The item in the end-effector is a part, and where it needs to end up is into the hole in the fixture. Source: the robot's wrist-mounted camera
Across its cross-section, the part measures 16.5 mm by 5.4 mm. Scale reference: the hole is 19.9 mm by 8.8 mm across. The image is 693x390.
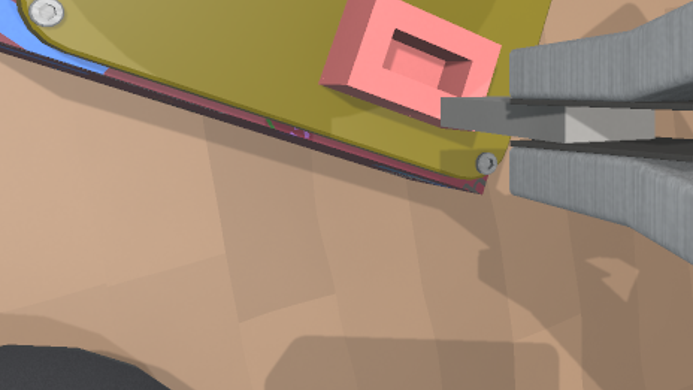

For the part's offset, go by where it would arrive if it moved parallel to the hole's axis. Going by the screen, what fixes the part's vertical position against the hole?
Bring it higher

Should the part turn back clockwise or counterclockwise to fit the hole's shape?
clockwise

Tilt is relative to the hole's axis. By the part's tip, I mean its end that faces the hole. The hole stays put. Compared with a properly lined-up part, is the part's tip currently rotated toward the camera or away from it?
The tip is rotated 5° away from the camera.

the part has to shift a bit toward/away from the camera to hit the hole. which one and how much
away, 2 mm

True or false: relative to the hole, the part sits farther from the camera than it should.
False

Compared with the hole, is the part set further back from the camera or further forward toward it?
Further forward
